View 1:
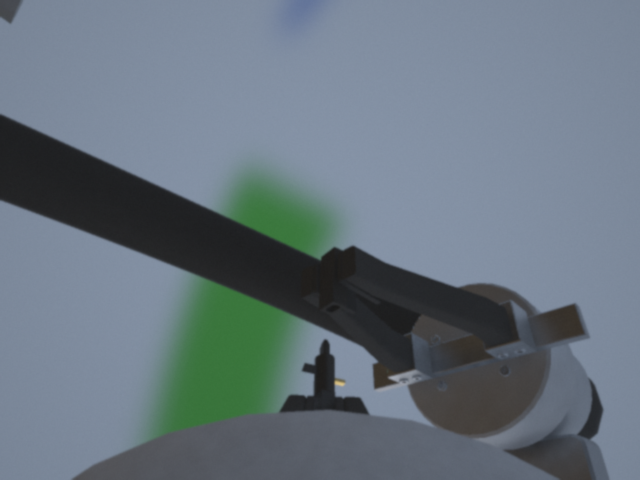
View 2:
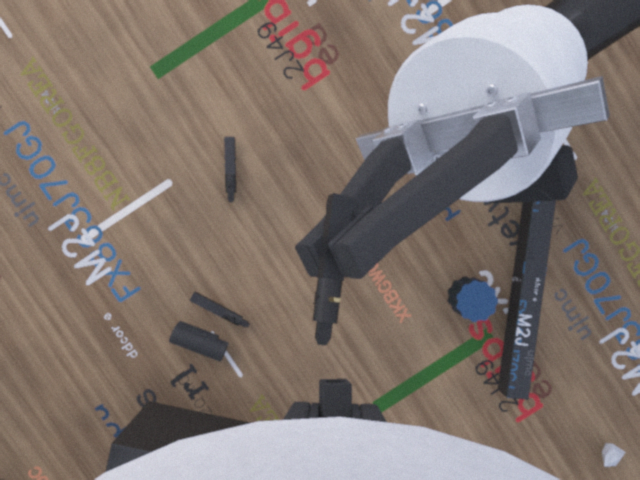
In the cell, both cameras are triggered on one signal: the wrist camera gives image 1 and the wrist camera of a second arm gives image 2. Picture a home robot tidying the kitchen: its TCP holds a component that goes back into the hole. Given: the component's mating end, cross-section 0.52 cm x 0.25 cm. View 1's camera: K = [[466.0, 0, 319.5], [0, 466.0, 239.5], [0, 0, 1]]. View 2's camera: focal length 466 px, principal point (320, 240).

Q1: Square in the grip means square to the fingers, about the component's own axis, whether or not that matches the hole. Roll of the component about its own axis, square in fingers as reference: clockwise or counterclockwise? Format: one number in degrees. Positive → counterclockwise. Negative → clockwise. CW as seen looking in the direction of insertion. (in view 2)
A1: -23
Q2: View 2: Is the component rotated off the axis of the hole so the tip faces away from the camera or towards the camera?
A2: towards
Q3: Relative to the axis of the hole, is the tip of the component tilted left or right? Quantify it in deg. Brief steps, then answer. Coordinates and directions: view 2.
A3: Tip at (321, 345)
30 mm back along its center line: (333, 250)
If it were straight, that would be at (323, 248)
The difference has a component of 10.7 px right
At about 3.15 px/mm, that's 10.7 / 3.15 = 3.4 mm
Its tail end leans asin(3.4 / 30) = 7° that way, so its tip points left
=> left, 7°
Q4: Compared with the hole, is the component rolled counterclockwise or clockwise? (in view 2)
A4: counterclockwise
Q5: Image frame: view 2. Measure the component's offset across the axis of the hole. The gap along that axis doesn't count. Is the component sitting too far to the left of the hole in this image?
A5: Yes
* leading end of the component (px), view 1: (324, 341)
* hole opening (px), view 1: (332, 308)
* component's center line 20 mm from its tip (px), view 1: (324, 394)
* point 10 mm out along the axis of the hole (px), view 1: (332, 334)
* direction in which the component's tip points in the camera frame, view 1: [0.02, -0.71, 0.70]
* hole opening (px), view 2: (335, 381)
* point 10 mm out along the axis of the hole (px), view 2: (335, 348)
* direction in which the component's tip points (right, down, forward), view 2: [-0.13, 0.98, -0.15]
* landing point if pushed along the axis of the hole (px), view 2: (321, 381)
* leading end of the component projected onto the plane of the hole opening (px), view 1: (325, 313)
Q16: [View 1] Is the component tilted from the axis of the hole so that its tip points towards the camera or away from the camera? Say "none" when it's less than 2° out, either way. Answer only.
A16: away
